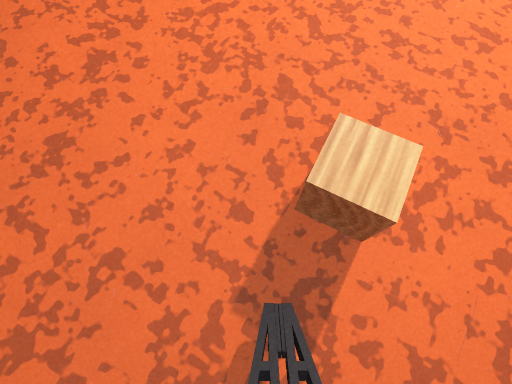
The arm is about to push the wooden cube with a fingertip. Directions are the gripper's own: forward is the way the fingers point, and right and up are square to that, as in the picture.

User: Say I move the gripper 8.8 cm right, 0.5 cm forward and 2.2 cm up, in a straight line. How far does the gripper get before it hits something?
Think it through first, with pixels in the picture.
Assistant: Path of the gripper's tip: (277, 306) to (480, 262)
Height above the table: 1.2 cm to 2.7 cm
Nothing is in the way.
Answer: All the way
